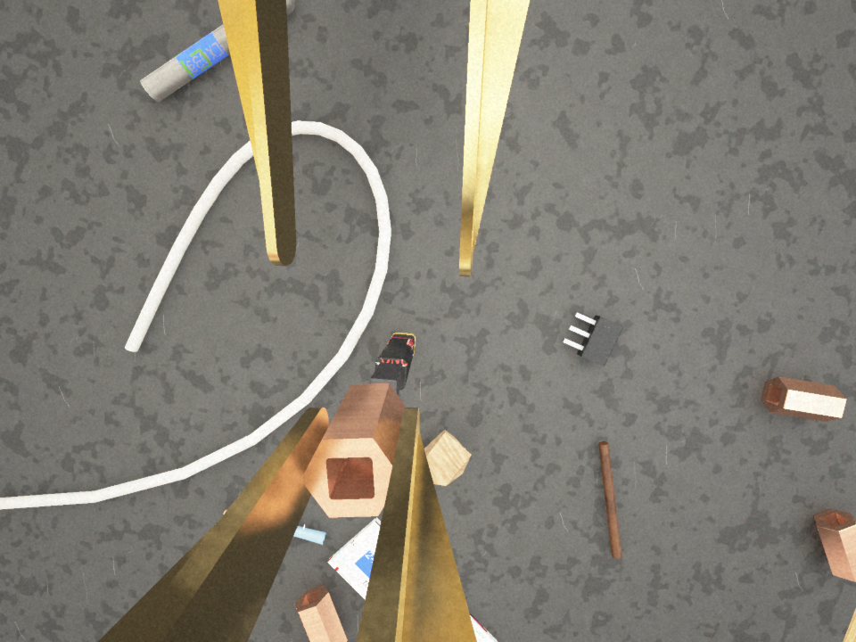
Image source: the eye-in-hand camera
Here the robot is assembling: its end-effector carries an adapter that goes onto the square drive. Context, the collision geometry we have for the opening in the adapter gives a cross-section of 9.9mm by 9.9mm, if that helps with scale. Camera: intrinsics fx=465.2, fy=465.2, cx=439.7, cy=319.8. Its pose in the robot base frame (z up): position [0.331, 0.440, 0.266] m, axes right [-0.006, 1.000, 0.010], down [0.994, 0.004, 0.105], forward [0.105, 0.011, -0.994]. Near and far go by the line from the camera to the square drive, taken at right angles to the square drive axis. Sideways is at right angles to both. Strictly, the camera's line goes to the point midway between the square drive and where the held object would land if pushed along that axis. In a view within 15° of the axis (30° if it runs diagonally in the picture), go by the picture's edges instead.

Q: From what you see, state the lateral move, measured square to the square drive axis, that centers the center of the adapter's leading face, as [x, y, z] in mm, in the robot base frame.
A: [1.7, -0.6, 0.0]

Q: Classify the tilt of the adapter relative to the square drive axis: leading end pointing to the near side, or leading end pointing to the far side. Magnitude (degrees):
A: 6° to the near side

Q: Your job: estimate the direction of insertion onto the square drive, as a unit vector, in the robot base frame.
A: [0.00, 0.00, -1.00]

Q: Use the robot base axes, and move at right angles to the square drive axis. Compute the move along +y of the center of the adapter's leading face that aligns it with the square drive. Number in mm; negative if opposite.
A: -0.6

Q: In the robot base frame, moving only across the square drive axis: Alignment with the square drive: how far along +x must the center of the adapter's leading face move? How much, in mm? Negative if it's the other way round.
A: 1.7

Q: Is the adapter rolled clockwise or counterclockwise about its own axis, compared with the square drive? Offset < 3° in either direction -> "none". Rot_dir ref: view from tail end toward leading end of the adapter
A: Counterclockwise

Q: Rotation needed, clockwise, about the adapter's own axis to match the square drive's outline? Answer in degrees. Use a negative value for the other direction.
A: 7

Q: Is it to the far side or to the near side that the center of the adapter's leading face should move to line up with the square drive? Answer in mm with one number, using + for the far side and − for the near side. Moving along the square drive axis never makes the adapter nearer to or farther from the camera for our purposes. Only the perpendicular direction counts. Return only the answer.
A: 1.8

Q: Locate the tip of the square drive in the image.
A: [382, 393]

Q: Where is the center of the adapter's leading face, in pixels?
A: [372, 414]

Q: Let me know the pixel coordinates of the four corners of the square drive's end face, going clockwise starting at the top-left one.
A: [371, 380], [394, 382], [392, 405], [369, 403]

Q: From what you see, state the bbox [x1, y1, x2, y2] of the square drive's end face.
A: [369, 380, 394, 405]

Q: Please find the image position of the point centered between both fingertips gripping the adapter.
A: [367, 425]

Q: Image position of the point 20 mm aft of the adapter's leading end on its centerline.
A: [360, 448]

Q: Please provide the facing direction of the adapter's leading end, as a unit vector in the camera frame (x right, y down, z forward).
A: [0.00, -0.22, 0.98]

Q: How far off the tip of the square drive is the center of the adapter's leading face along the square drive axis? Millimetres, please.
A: 29.3 mm

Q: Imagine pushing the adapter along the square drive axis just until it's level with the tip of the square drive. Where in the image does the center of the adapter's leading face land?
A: [383, 388]
